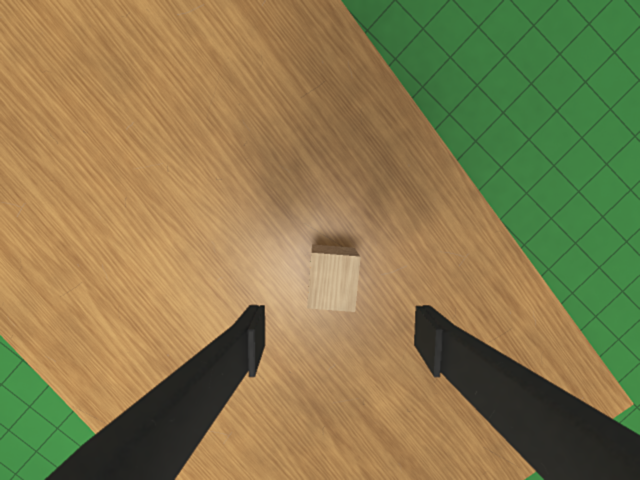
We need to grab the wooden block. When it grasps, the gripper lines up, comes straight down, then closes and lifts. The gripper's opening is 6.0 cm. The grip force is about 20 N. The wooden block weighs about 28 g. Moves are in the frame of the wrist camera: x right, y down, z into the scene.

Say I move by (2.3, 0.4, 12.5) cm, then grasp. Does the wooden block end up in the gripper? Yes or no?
No

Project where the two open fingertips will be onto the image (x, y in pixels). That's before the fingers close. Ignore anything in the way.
(321, 291) and (402, 291)

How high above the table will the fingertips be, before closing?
1.2 cm

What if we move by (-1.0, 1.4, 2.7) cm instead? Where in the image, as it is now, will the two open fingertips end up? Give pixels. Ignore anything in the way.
(253, 342) and (380, 342)

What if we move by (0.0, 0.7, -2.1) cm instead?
(256, 357) and (429, 357)

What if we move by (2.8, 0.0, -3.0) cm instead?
(337, 345) and (522, 346)

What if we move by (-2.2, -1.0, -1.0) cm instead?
(202, 304) and (361, 304)

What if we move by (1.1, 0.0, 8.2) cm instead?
(303, 294) and (399, 295)

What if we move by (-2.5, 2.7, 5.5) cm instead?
(235, 350) and (344, 350)

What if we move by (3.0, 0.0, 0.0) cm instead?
(339, 324) and (487, 325)

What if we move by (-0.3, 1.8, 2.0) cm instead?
(264, 354) and (395, 354)
